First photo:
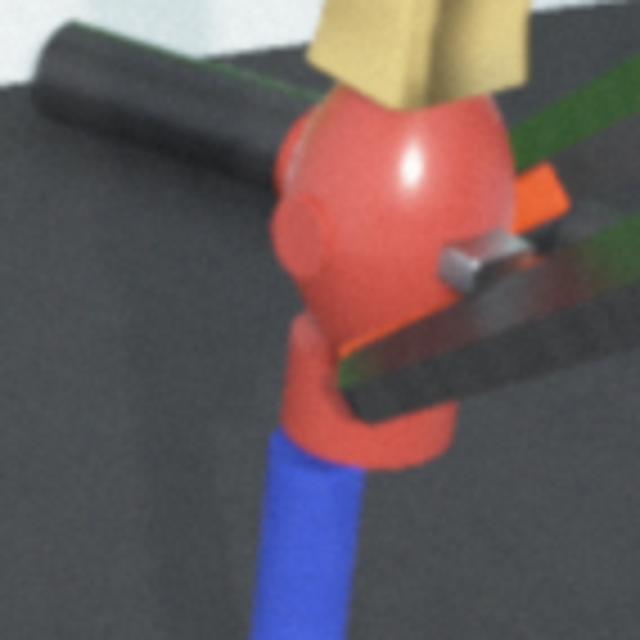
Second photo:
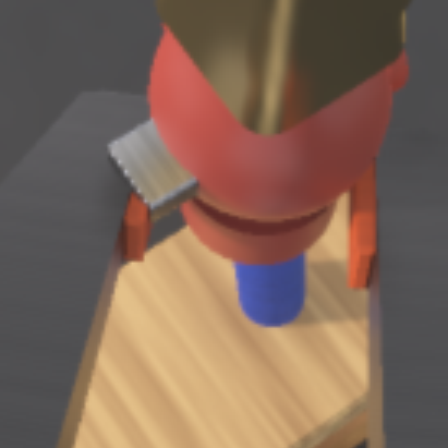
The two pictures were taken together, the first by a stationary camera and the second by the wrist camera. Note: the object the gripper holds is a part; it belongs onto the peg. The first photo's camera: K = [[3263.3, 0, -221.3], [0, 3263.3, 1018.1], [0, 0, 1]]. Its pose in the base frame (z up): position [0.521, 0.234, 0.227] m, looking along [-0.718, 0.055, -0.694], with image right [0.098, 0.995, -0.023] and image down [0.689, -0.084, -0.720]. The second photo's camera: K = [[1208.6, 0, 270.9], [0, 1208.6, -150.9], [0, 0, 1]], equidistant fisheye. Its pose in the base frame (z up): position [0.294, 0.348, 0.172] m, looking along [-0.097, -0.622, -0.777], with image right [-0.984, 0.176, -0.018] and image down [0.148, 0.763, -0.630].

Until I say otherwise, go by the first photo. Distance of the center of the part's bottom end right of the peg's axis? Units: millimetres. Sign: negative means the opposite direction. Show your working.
Leading end at (366, 427), peg at (318, 444)
Gap along the axis ≈ 2.3 mm
Pushed straight on, it lands at (363, 449)
Its miss has a component of 45.5 px right
Scale that way ≈ 11.65 px/mm
Offset = 45.5 / 11.65 = 3.9 mm
Answer: 3.9
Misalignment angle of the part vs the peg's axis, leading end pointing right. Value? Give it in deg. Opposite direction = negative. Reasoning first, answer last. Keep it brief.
Leading end at (366, 427)
30 mm back along its center line: (413, 97)
If it were straight, that would be at (404, 109)
The difference has a component of 7.1 px right
At about 12.65 px/mm, that's 7.1 / 12.65 = 0.6 mm
Its back end leans asin(0.6 / 30) = 1° that way, so its leading end points left
Answer: -1
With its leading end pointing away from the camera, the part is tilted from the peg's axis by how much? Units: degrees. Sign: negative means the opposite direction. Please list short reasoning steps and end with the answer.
If it were straight, the part would be seen about 57° from end-on
It's seen about 61° from end-on
Its back end leans 61 - 57 = 4° away from the camera, so its leading end points towards the camera
Answer: -4
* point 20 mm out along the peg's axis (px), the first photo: (340, 241)
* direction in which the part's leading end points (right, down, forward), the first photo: [-0.01, 0.77, 0.64]
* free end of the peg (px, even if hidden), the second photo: (264, 164)
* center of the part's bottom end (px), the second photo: (258, 192)
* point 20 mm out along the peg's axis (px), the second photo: (258, 64)
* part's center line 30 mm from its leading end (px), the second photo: (277, 39)
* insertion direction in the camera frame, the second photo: [0.02, 0.63, 0.78]
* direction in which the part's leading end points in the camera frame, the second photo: [-0.06, 0.61, 0.79]
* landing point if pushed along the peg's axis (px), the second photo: (258, 201)
